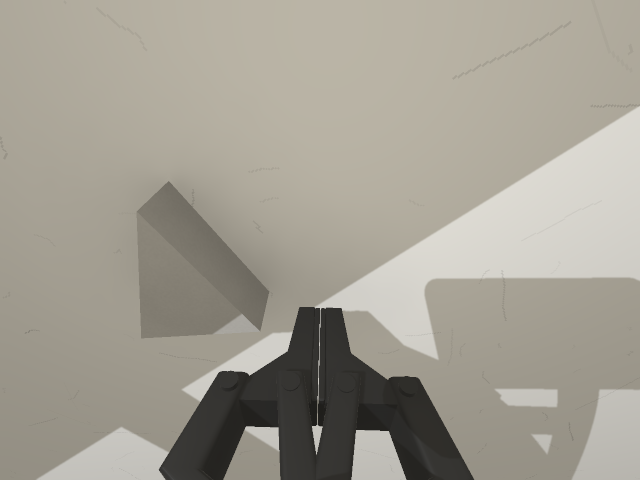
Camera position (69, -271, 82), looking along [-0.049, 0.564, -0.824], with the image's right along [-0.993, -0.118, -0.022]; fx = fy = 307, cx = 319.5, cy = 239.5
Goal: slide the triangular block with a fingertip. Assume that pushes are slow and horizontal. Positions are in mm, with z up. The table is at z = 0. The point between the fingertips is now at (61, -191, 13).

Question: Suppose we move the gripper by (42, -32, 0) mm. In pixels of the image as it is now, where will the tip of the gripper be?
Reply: (177, 227)

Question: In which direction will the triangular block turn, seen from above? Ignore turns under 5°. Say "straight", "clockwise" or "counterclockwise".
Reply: counterclockwise
